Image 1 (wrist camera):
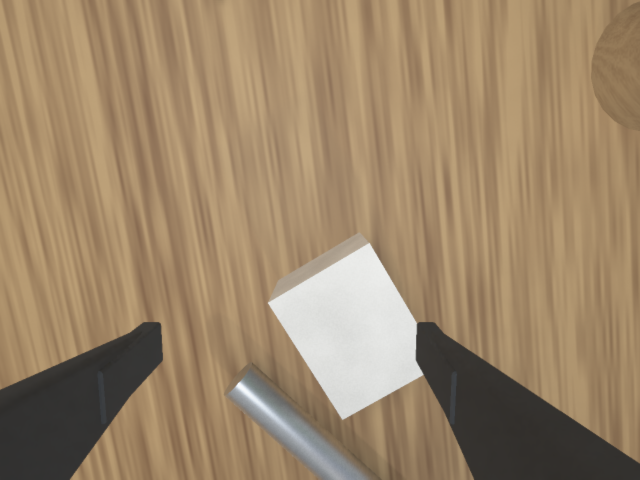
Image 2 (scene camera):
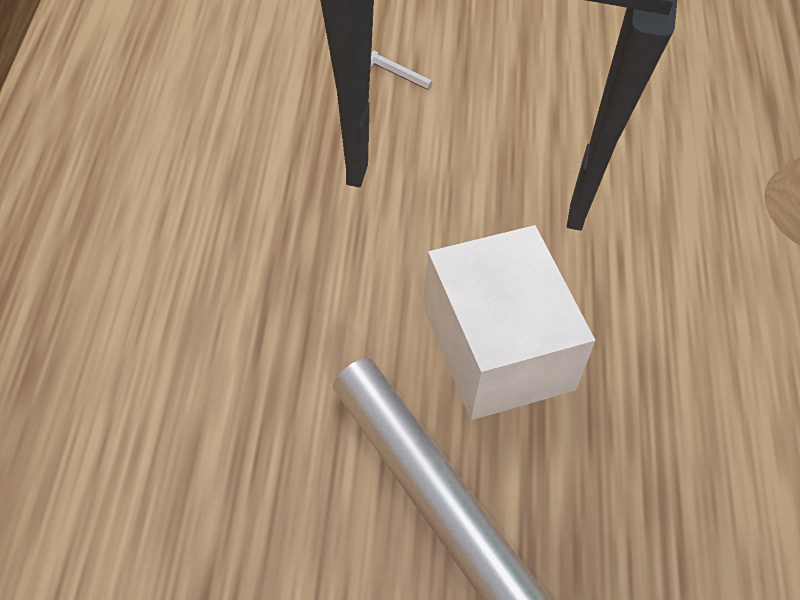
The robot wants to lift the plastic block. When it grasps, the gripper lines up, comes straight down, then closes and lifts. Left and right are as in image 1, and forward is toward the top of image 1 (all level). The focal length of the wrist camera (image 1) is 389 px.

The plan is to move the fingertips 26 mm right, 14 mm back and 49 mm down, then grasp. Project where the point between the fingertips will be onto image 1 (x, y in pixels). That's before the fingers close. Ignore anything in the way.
(350, 329)

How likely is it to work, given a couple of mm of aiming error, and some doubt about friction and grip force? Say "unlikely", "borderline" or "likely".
likely
